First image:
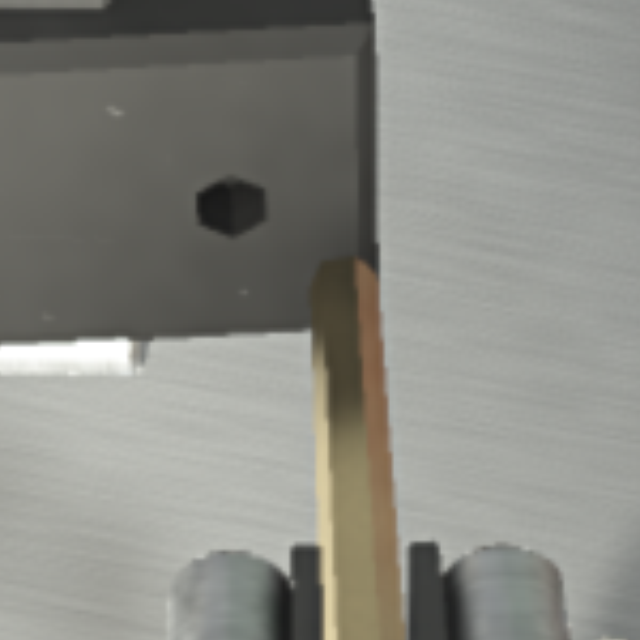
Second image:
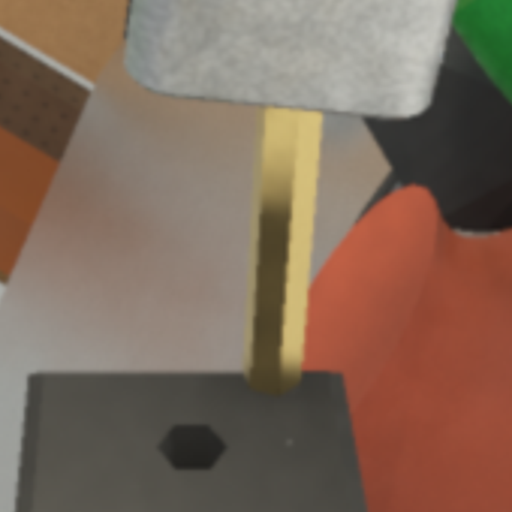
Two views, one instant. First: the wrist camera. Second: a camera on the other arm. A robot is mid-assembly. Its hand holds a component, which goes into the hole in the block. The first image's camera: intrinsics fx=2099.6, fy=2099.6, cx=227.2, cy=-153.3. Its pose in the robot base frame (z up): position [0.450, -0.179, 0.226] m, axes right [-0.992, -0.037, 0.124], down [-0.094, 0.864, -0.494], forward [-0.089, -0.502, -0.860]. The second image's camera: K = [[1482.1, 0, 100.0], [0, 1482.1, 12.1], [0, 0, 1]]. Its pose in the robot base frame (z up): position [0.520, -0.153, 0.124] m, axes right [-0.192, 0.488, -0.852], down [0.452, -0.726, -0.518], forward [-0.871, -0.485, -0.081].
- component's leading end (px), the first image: (343, 278)
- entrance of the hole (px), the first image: (231, 207)
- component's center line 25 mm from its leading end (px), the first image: (359, 564)
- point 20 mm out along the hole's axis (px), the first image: (243, 418)
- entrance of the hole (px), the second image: (192, 446)
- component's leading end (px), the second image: (270, 378)
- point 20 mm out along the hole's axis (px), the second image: (193, 233)
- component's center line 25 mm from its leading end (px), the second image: (288, 121)
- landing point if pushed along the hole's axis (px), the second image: (270, 380)
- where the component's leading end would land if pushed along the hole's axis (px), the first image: (343, 276)
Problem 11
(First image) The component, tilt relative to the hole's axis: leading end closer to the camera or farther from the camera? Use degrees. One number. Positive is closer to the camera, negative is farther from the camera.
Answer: 1.0
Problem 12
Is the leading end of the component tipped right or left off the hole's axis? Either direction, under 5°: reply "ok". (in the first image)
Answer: ok
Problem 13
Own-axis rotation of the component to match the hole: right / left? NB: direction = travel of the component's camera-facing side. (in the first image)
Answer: left
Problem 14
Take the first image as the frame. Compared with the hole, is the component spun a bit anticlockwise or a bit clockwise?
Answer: clockwise
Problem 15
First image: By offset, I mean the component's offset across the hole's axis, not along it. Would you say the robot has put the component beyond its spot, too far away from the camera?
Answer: Yes
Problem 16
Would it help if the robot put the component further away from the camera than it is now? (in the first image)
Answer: No
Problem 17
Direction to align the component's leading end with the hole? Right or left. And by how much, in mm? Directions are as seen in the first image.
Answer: left, 7.3 mm
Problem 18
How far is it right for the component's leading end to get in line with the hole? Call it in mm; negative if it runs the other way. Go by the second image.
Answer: -6.1
